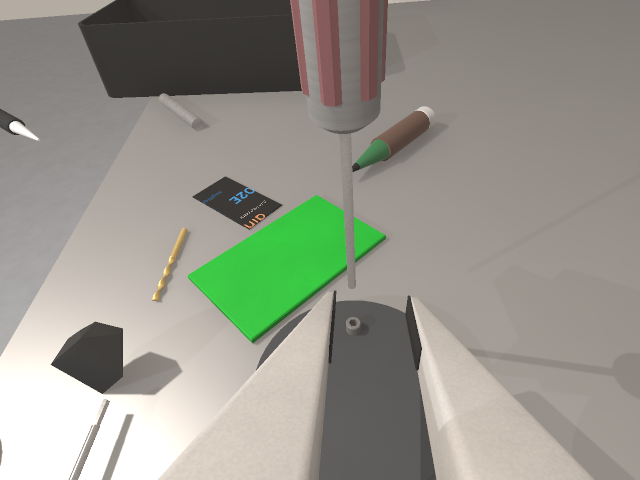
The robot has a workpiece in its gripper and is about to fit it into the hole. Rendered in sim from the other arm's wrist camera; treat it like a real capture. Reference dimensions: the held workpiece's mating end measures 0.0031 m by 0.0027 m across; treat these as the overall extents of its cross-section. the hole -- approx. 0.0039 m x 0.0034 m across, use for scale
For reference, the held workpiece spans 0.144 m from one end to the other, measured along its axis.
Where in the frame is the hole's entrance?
(353, 322)

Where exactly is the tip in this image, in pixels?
(352, 286)

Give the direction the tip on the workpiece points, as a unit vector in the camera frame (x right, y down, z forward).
[0.09, 0.66, 0.74]

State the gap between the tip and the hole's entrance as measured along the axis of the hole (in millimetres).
24 mm

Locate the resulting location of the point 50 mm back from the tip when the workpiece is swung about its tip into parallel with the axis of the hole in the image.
(352, 184)

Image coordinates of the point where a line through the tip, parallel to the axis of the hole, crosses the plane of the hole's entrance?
(352, 321)

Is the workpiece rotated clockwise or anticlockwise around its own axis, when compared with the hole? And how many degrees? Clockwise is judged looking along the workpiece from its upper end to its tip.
Hard to tell from this view: probably between 14 degrees clockwise and 26 degrees anticlockwise. I'd look again from closer, or from another side.

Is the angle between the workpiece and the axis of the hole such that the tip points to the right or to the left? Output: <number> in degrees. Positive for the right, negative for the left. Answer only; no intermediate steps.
1

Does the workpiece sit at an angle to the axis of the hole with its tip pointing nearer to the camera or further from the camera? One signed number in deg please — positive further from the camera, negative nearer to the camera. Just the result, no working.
6

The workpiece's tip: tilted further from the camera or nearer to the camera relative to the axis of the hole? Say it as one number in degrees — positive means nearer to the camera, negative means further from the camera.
-6
